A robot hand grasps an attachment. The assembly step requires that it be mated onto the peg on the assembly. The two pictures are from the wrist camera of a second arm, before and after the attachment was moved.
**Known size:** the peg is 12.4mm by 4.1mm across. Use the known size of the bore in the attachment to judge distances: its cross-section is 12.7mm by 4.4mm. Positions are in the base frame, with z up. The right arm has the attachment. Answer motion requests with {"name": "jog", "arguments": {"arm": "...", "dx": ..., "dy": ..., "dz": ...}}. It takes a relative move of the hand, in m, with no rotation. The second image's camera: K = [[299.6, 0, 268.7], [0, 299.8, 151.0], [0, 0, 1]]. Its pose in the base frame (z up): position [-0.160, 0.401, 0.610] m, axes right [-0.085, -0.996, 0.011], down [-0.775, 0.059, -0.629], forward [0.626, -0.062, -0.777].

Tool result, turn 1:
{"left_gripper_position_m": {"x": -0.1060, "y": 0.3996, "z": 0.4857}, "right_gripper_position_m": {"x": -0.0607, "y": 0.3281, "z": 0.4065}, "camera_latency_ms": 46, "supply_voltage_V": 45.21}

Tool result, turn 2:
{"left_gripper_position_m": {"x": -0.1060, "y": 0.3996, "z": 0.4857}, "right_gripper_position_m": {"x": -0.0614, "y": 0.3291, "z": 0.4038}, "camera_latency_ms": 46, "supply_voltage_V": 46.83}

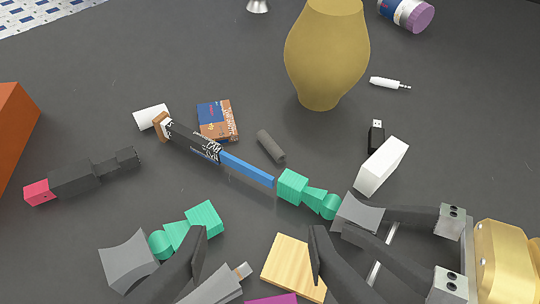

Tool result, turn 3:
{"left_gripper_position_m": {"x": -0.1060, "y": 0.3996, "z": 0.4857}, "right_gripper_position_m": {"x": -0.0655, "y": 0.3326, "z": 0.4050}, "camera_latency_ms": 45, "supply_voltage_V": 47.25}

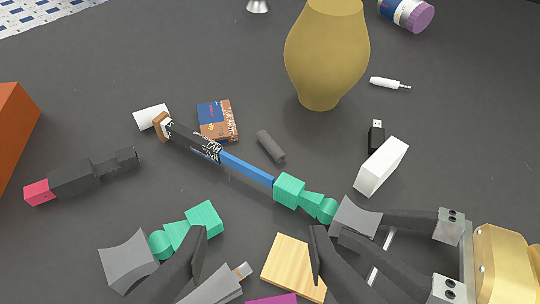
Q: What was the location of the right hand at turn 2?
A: {"x": -0.0614, "y": 0.3291, "z": 0.4038}
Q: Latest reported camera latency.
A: 45 ms
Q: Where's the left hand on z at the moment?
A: 0.4857 m
